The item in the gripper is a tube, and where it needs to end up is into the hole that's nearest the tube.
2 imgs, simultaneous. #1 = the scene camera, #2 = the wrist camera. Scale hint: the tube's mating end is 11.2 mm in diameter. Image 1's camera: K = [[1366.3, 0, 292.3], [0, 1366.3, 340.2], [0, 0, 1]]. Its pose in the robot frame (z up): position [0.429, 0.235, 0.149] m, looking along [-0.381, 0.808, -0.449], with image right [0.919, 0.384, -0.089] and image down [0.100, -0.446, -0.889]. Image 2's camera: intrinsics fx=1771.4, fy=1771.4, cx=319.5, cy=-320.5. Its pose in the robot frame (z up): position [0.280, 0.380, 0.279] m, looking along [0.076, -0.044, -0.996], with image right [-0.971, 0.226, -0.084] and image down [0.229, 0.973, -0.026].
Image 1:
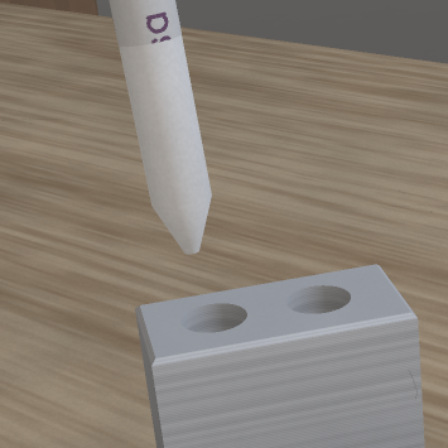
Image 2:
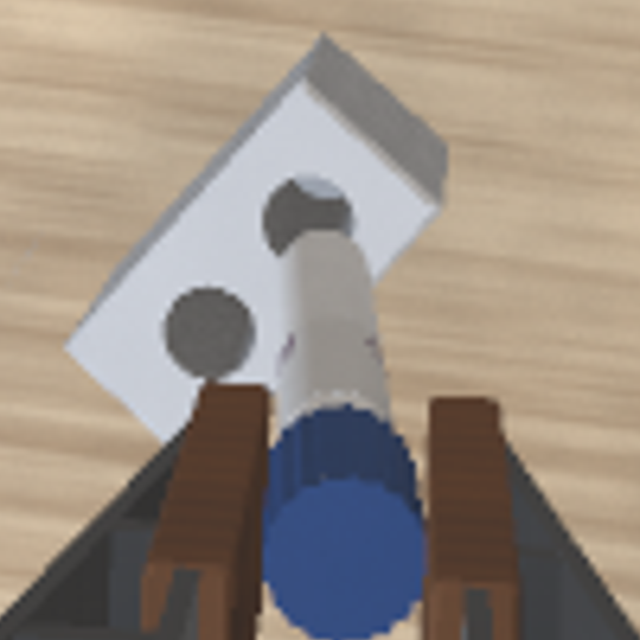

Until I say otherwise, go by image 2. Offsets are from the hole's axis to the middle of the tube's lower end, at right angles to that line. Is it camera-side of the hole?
Yes.

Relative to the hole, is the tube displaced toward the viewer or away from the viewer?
Toward the viewer

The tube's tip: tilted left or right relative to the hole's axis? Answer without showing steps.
left

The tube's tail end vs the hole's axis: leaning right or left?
right

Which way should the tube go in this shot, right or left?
It should go left.

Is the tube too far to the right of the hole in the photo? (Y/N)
Y
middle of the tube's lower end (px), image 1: [192, 251]
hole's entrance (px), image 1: [214, 317]
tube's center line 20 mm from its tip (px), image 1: [171, 147]
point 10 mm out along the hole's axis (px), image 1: [208, 269]
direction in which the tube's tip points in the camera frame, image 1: [0.16, 0.92, 0.37]
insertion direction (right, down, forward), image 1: [0.09, 0.89, 0.45]
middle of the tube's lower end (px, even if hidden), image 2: [321, 248]
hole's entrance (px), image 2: [308, 222]
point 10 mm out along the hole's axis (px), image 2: [301, 244]
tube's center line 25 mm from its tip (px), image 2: [327, 319]
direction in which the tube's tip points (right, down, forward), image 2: [-0.02, 0.00, 1.00]
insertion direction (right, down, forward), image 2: [0.08, 0.03, 1.00]
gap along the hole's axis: 13.3 mm
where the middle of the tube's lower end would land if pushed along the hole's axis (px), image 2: [330, 219]
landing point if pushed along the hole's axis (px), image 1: [200, 315]

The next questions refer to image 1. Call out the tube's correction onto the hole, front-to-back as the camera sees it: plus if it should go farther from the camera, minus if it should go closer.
-1.6 mm

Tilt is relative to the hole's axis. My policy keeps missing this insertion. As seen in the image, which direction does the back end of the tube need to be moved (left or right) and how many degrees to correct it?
Right, 3 degrees
